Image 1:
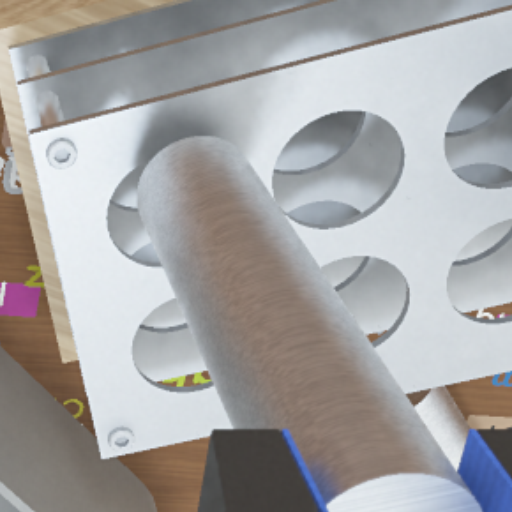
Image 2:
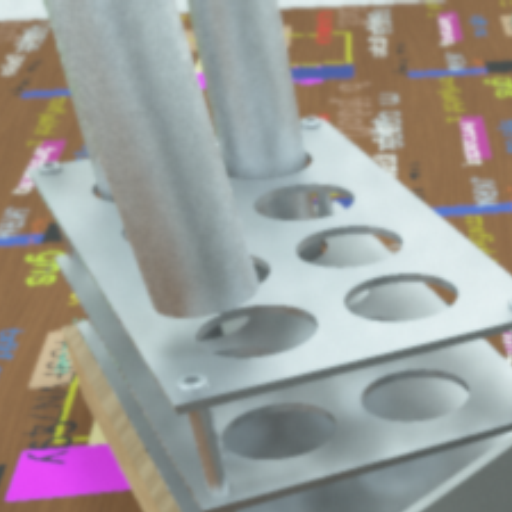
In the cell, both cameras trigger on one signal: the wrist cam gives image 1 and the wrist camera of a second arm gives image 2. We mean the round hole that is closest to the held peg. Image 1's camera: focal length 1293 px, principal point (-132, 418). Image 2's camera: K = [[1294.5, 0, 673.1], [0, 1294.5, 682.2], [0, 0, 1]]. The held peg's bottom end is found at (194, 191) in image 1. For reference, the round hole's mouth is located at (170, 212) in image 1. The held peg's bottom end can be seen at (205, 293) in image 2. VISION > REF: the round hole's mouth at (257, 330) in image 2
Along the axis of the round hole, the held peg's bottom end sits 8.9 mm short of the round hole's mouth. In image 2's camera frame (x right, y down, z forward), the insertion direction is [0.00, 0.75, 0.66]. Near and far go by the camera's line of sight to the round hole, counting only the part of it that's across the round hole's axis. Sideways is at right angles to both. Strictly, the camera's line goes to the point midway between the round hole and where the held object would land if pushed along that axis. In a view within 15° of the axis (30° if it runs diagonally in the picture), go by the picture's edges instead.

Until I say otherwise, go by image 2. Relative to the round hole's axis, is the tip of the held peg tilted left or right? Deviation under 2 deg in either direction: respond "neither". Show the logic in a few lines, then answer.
Tip at (205, 293)
50 mm back along its center line: (127, 54)
If it were straight, that would be at (146, 52)
The difference has a component of 19.5 px left
At about 5.35 px/mm, that's 19.5 / 5.35 = 3.6 mm
Its back end leans asin(3.6 / 50) = 4° that way, so its tip points right
So: right
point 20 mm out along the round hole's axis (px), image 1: (189, 259)
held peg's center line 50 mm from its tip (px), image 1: (257, 306)
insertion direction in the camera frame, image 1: [0.00, -0.60, 0.80]
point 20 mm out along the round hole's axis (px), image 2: (238, 244)
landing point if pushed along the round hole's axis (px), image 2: (215, 331)
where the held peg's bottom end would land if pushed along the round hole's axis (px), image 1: (186, 172)

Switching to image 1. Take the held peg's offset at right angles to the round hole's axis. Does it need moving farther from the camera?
Yes.

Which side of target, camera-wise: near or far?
Near.

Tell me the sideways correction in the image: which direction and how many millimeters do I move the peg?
Left, 6.1 mm

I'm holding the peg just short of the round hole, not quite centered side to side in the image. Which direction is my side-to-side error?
Rightward.
